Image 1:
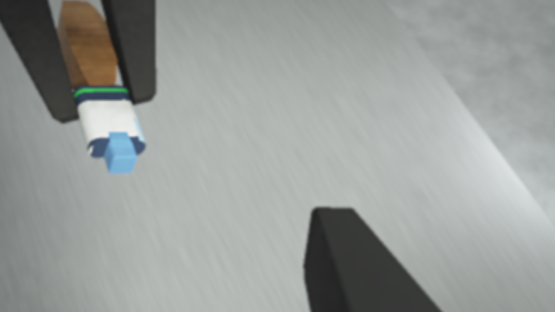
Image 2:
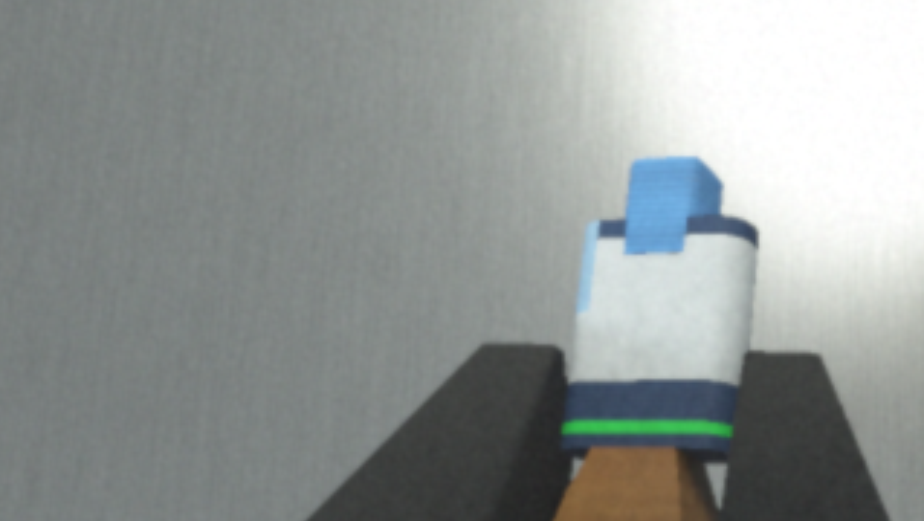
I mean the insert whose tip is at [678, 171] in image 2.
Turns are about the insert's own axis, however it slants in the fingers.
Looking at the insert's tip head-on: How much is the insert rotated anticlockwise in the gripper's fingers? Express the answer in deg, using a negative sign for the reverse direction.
-17

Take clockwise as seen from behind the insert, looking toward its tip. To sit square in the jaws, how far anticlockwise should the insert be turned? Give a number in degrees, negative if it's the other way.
-17

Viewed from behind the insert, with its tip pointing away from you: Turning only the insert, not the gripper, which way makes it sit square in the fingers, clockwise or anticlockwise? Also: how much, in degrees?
17 deg clockwise

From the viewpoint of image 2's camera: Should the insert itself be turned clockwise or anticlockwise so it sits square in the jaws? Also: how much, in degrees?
17 deg clockwise
